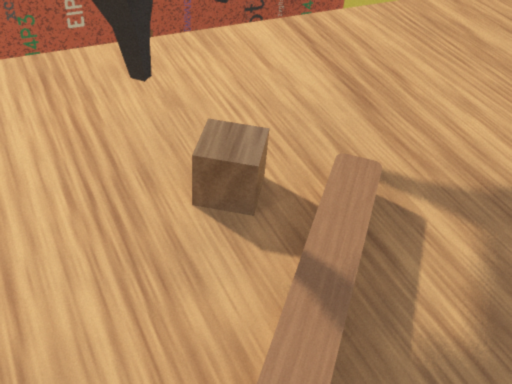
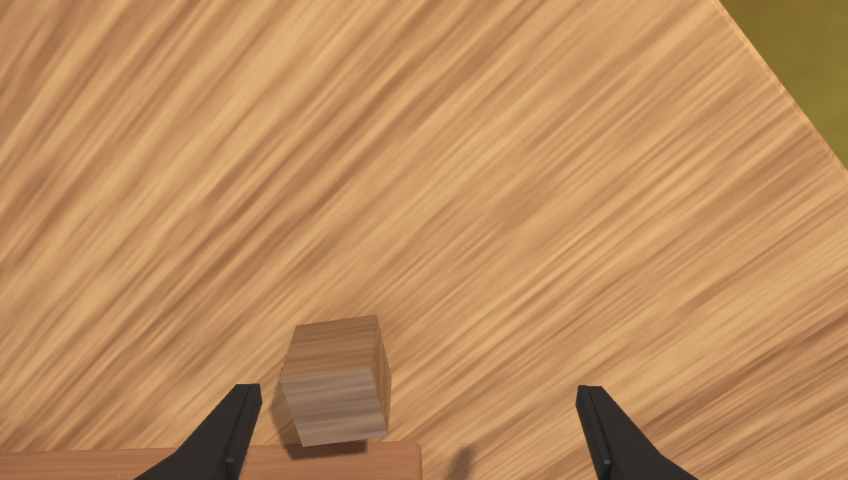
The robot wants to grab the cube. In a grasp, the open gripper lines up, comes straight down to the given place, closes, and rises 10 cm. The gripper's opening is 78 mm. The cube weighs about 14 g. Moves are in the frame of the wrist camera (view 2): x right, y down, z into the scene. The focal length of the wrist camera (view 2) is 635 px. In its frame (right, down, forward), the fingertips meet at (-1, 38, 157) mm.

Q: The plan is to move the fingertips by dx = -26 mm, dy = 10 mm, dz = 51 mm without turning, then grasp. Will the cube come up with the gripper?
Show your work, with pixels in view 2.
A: Open fingertips: (221, 384) and (458, 386)
Their height above the table: 18 mm
Way in: clear.
The fingers overlap it by 10 mm from their tips.
Width at the pads: 29 mm
Once gripped, the pads press on it about 10° from head-on.
Weight: about 14 g
Center of mass: (340, 379), 1 mm horizontally from the middle of where it's gripped
The pads can hold that.
Answer: Yes
